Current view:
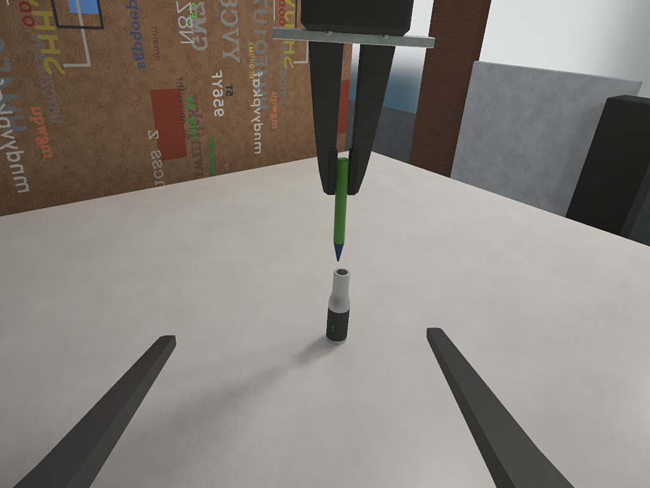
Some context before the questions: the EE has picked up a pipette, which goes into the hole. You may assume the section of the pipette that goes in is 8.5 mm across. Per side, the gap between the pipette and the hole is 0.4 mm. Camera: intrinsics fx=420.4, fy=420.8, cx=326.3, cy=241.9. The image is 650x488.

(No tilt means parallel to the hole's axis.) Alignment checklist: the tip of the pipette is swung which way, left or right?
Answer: right
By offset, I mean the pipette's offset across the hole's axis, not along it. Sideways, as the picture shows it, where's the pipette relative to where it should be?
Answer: Too far left
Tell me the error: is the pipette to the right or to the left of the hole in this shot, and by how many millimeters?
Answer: To the left, 3.9 millimeters
